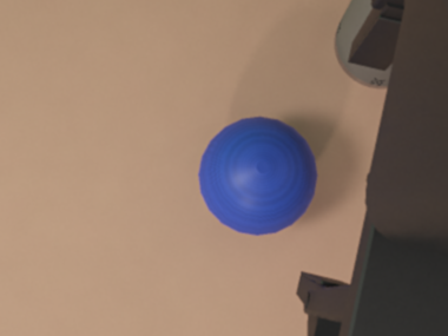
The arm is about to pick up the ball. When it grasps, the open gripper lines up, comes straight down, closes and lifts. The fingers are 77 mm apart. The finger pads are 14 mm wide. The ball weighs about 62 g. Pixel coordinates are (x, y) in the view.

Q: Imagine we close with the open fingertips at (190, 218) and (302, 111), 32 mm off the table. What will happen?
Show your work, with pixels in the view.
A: Way in: clear.
The fingers overlap it by 27 mm from their tips.
Width at the pads: 57 mm
Once gripped, the pads press on it about 10° from head-on.
Weight: about 62 g
Center of mass: (257, 176), 8 mm horizontally from the middle of where it's gripped
The pads can hold that.
Answer: It's held firmly, and lifts cleanly.
